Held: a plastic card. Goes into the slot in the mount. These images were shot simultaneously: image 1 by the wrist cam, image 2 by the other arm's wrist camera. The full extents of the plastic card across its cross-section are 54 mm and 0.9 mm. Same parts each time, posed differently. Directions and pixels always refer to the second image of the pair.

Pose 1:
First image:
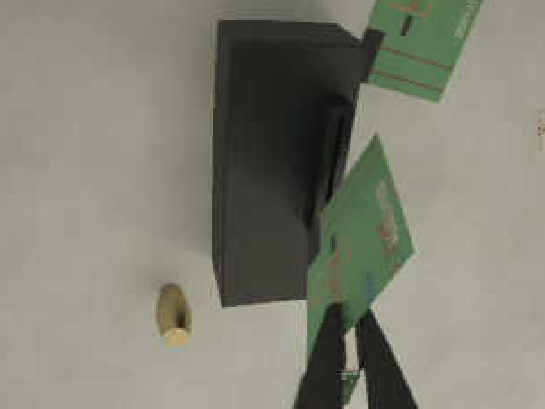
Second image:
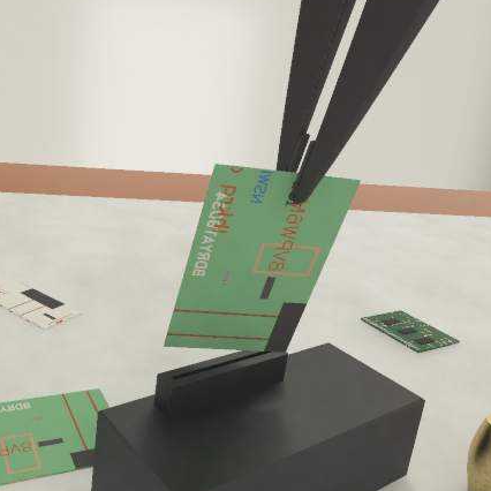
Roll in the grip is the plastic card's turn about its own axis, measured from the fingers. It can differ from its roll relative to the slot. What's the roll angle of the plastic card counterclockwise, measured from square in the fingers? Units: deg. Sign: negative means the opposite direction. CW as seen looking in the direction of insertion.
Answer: -29.9
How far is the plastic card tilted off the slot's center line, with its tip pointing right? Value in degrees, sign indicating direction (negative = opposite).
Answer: -8.6
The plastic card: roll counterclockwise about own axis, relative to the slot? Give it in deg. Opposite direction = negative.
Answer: -23.4

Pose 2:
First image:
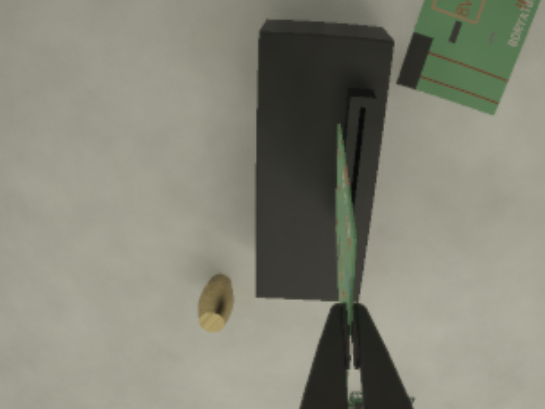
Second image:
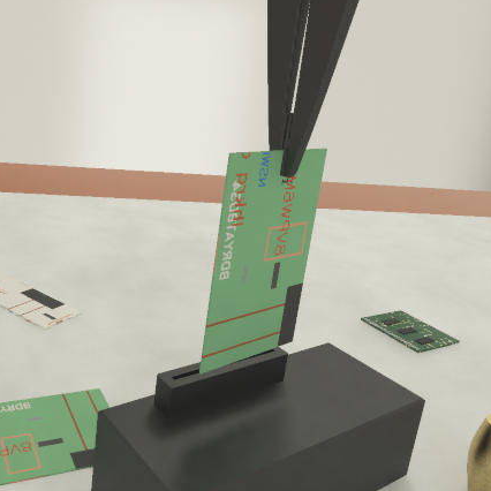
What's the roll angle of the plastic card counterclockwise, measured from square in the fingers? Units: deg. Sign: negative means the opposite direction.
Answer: 0.0
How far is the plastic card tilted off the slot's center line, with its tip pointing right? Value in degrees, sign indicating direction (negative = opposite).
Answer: 0.0
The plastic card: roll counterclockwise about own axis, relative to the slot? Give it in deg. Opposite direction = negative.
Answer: +3.8

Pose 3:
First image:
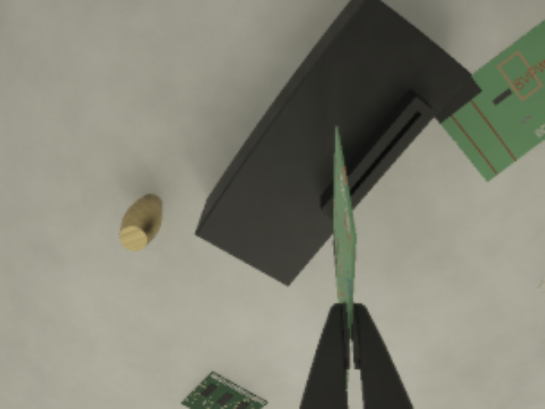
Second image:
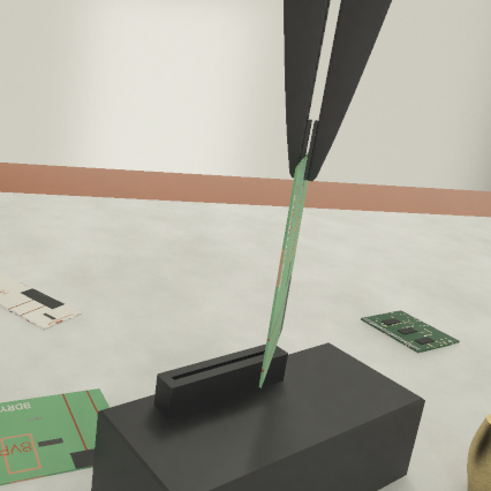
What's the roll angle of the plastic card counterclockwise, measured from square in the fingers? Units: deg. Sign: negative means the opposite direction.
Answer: 0.0
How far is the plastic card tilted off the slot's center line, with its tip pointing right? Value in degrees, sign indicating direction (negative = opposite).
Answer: 0.0
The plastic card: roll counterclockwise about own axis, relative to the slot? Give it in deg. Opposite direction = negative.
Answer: +35.7

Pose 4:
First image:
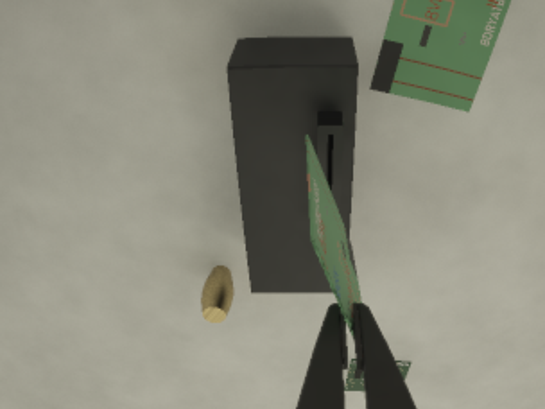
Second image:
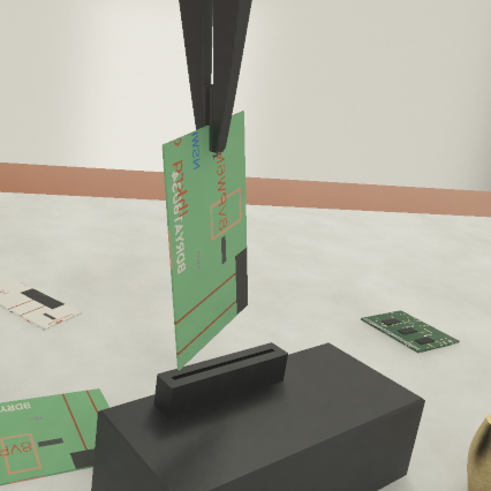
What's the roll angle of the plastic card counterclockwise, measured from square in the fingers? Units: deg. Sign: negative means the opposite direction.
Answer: +20.5
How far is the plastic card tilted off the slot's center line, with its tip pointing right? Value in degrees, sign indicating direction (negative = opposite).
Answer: +8.7
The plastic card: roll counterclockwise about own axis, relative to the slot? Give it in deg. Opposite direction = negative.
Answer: +20.3

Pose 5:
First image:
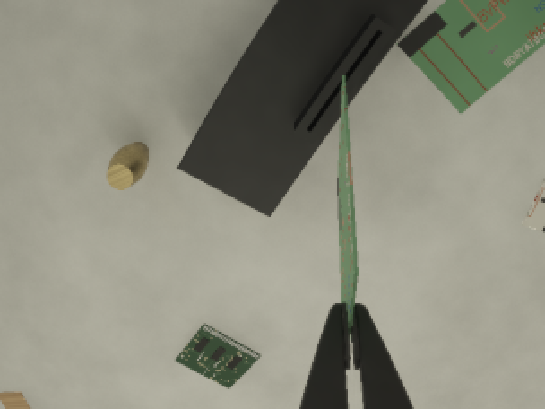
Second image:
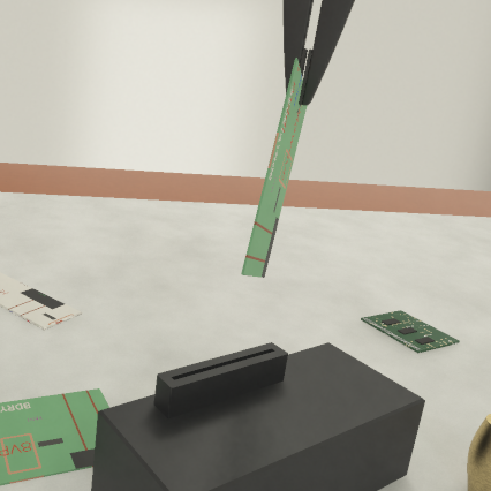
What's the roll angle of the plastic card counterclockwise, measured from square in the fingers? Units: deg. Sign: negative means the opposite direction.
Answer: -0.1
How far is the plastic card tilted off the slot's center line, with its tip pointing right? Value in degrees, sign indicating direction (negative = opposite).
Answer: -5.3
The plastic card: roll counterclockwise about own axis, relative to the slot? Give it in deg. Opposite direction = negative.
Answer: +33.4

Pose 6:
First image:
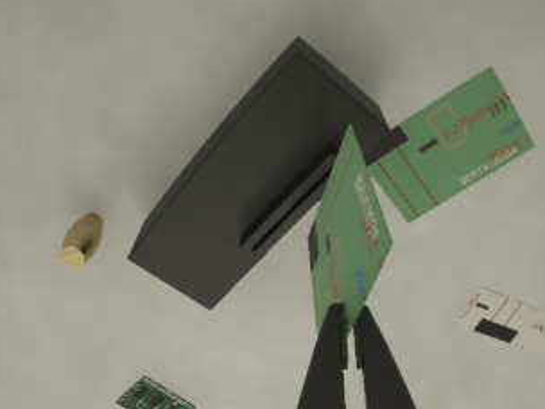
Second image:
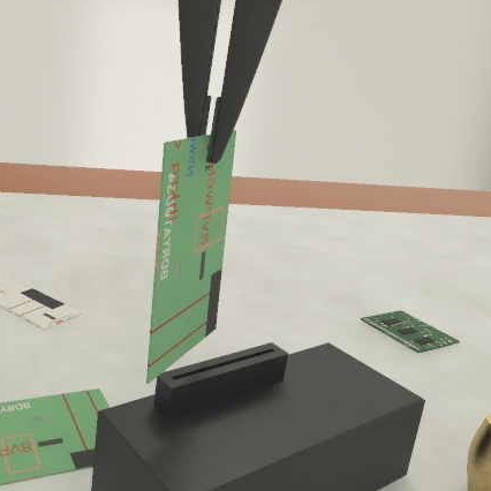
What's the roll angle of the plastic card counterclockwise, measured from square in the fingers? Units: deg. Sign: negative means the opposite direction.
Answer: -17.6
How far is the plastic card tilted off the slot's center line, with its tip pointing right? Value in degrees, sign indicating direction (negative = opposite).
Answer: +1.8
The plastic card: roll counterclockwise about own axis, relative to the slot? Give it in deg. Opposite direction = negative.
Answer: +24.4
